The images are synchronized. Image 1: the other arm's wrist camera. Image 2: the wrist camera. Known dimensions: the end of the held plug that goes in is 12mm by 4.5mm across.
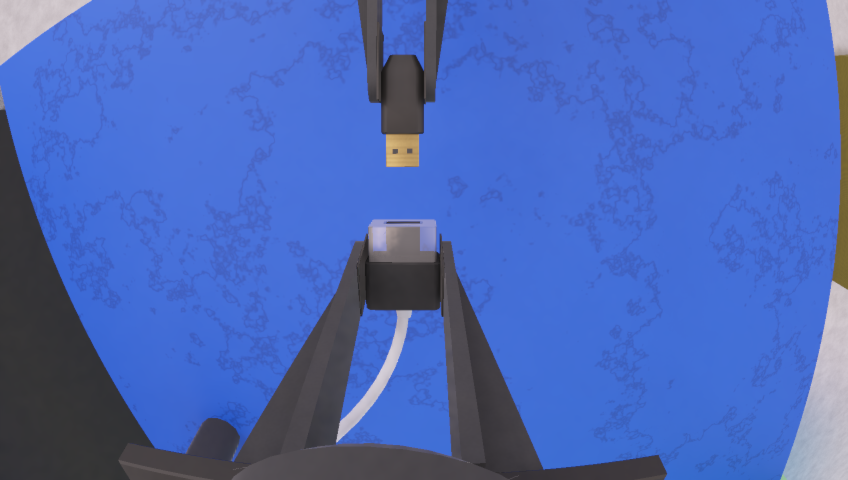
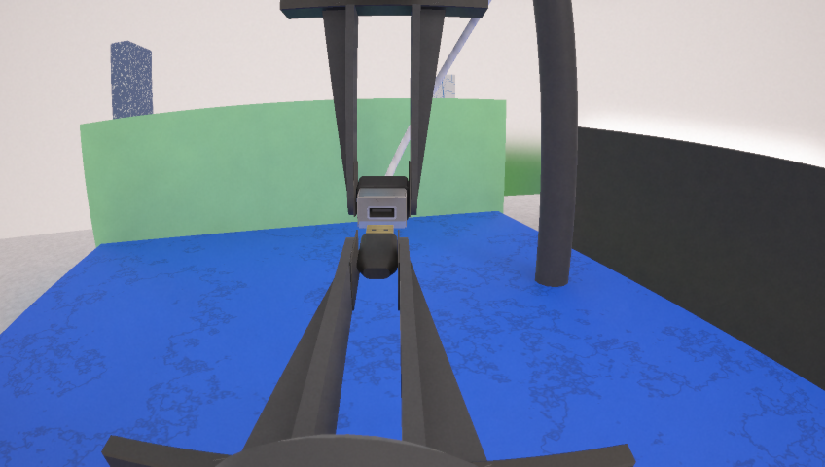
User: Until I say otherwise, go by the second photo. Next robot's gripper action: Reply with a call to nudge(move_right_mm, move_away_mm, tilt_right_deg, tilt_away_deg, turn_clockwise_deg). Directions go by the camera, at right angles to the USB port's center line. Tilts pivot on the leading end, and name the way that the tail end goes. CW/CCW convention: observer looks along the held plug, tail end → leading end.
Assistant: nudge(0.0, 0.0, 0, 0, 0)
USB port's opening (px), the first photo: (403, 222)
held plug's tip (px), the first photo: (402, 166)
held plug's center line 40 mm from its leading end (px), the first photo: (402, 58)
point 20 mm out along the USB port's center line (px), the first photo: (402, 168)
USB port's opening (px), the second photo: (381, 212)
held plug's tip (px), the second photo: (380, 229)
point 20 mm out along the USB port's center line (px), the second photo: (380, 228)
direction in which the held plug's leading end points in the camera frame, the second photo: [-0.03, -0.40, 0.92]
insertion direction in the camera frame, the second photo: [-0.03, -0.40, 0.92]
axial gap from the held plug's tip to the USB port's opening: 20.8 mm
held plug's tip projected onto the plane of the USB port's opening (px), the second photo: (381, 212)
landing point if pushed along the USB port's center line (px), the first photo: (403, 222)
